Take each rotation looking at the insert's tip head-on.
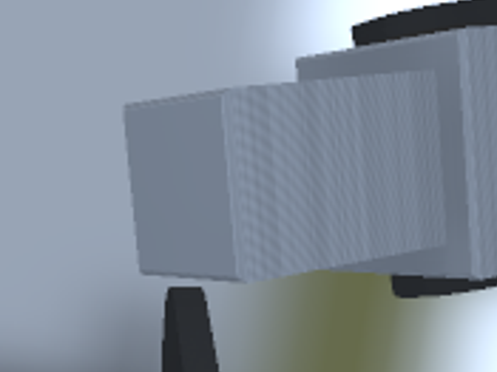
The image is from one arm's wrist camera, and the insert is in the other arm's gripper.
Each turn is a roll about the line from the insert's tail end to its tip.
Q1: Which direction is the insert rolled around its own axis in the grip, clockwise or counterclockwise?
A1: Clockwise
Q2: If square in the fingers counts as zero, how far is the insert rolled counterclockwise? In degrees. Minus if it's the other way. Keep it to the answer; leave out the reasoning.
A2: -5
